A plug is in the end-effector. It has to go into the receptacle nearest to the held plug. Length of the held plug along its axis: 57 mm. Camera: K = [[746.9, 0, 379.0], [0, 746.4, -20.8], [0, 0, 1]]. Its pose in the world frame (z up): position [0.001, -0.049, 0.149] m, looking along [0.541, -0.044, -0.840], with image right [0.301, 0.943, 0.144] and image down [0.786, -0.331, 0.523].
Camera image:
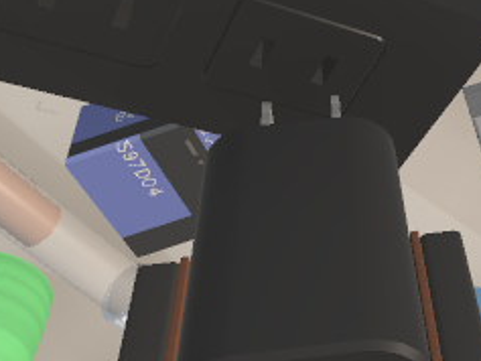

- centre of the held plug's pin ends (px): (302,110)
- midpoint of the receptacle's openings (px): (293,62)
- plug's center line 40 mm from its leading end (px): (305,294)
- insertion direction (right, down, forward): [-0.09, -0.61, 0.79]
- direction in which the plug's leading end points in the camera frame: [-0.10, -0.50, 0.86]
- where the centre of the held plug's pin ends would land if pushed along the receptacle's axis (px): (301,84)
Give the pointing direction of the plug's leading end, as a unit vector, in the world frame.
[0.04, 0.04, -1.00]
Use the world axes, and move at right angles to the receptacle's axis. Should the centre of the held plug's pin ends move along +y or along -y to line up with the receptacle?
+y
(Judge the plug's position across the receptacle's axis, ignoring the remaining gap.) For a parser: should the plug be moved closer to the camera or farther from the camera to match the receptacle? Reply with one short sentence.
It should be moved closer to the camera.
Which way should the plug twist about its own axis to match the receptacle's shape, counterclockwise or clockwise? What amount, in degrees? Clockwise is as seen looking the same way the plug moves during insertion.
clockwise, 29 deg
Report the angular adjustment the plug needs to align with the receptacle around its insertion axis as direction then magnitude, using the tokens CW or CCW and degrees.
CW 29
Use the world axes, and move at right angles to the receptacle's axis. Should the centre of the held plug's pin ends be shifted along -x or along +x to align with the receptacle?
-x
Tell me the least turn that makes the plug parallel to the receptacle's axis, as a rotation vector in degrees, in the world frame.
[3, 7, 0]
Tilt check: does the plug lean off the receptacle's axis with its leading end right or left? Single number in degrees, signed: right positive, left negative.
0
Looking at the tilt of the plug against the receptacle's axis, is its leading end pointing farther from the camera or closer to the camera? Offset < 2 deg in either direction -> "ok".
farther
